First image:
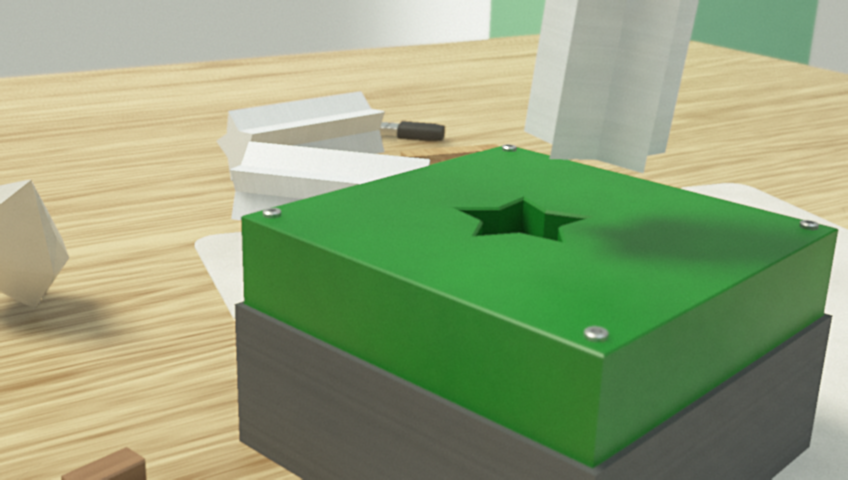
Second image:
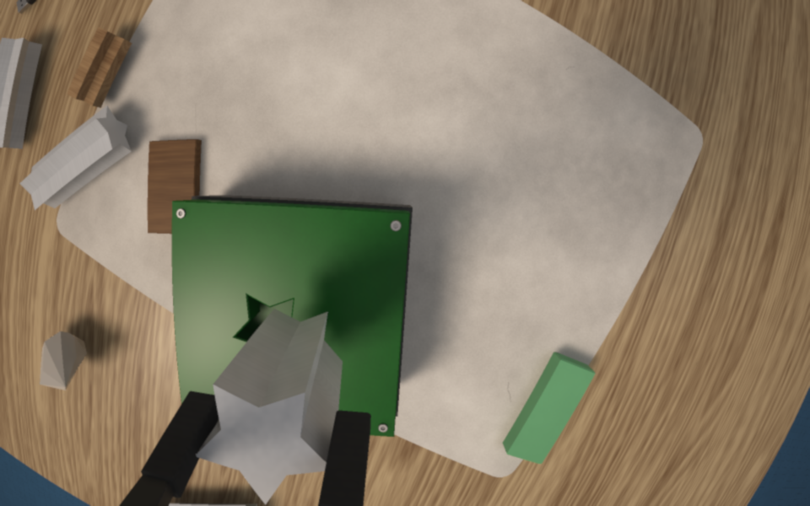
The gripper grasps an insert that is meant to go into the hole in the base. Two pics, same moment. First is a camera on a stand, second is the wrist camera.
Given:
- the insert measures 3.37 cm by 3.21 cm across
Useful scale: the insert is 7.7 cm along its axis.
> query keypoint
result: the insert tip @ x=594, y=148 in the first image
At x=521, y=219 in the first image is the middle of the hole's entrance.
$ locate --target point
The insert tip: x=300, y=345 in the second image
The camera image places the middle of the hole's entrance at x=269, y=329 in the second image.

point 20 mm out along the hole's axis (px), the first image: x=526, y=141
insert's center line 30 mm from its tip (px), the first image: x=619, y=20
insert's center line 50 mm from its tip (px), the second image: x=279, y=398
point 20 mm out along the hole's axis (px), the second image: x=256, y=343
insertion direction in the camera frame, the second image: [-0.01, -0.14, 0.99]
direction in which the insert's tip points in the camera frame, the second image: [-0.10, -0.10, 0.99]
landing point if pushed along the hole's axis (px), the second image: x=310, y=329
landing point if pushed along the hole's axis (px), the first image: x=587, y=236

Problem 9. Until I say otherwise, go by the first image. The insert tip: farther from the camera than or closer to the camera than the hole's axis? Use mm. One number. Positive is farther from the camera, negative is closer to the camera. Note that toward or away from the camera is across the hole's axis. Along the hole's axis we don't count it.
-9.3

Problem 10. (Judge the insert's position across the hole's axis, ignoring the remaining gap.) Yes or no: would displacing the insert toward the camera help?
No

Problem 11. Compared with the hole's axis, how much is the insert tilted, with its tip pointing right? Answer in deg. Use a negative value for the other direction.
-6

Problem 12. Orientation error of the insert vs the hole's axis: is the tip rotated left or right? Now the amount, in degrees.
left, 6°

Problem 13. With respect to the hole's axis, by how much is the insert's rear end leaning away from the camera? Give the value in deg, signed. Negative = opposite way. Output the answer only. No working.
-1

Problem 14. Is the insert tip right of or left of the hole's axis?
right

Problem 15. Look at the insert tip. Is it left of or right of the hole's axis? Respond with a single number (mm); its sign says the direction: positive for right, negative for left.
16.4

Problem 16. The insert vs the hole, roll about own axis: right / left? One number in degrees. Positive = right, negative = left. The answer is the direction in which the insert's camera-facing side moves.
0
